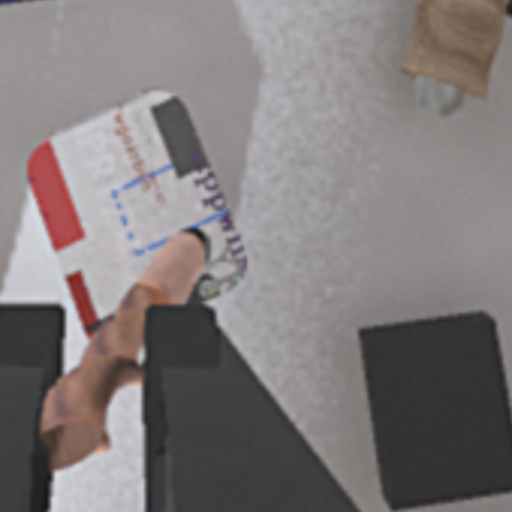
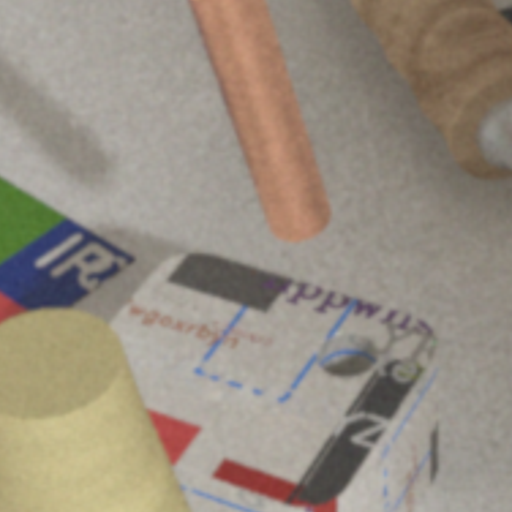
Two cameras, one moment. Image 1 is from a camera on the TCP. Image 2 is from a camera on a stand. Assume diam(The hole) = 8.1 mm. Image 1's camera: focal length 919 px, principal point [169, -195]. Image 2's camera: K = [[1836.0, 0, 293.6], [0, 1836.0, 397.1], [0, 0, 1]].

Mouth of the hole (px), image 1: [192, 248]
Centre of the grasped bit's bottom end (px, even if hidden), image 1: [184, 255]
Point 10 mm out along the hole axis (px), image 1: [196, 258]
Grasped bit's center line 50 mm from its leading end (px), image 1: [135, 331]
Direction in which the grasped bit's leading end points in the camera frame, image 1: [0.14, 0.27, 0.95]
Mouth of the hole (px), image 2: [347, 353]
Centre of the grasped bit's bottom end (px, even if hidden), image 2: [301, 221]
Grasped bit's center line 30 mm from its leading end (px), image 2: [239, 38]
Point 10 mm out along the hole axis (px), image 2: [343, 296]
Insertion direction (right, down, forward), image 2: [0.07, 0.70, 0.71]
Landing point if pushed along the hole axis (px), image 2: [312, 354]
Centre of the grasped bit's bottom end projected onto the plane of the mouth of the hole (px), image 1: [175, 232]

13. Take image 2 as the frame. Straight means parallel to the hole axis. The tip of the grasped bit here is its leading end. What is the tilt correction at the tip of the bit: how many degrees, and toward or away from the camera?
7.1° toward the camera

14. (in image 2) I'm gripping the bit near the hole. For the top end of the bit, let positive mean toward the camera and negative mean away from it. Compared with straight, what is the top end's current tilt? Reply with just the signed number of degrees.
7.1

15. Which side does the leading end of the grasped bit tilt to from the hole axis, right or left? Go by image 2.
Right

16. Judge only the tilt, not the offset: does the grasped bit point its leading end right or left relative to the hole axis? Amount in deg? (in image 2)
Right, 9.5°
